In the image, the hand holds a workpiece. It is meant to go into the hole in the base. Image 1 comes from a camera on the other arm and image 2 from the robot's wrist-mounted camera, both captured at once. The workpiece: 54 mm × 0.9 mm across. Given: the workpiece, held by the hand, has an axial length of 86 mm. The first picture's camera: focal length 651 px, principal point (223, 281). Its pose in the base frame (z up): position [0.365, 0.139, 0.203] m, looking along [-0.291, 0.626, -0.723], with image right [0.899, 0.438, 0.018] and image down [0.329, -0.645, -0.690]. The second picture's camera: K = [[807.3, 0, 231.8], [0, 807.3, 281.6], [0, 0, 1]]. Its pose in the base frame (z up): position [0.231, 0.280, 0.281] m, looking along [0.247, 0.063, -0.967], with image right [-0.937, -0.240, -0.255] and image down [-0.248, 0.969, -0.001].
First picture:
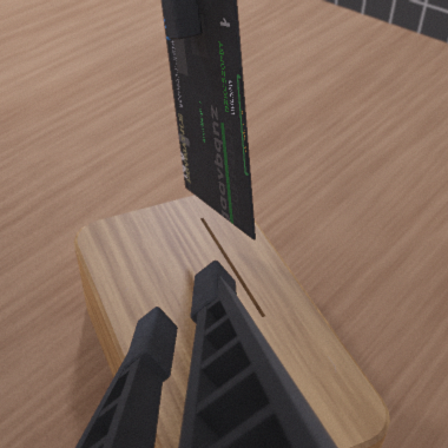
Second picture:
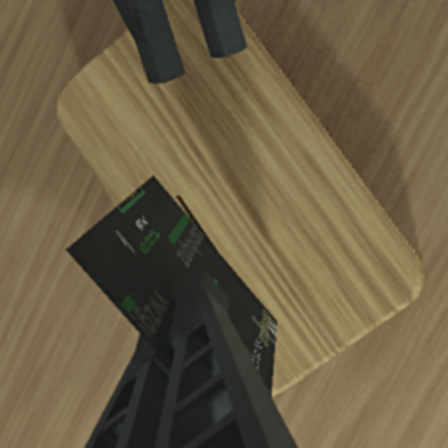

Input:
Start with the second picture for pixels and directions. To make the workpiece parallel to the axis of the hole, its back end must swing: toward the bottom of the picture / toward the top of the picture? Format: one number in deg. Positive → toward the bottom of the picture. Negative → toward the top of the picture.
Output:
-15.8
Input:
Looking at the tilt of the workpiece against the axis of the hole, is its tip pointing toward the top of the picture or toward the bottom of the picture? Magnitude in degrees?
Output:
15.8° up
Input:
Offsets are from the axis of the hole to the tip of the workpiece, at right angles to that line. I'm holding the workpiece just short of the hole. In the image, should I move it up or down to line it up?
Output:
down
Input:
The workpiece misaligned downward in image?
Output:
No
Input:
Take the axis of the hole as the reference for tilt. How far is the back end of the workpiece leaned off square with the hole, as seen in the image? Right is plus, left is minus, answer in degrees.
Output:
9.8°
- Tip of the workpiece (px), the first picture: (217, 211)
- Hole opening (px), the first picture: (230, 263)
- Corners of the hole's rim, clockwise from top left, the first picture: (200, 219), (204, 218), (264, 314), (260, 315)
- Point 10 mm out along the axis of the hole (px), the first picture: (231, 243)
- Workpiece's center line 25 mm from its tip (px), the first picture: (209, 137)
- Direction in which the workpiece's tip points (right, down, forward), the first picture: [0.09, 0.87, 0.48]
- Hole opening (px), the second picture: (224, 264)
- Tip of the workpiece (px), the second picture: (215, 250)
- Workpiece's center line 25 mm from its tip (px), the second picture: (205, 273)
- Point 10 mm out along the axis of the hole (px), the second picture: (216, 263)
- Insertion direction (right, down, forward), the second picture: [0.25, 0.00, 0.97]
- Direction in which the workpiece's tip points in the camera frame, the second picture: [0.08, -0.27, 0.96]
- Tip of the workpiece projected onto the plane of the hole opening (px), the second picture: (238, 253)
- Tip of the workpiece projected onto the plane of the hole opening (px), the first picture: (216, 268)
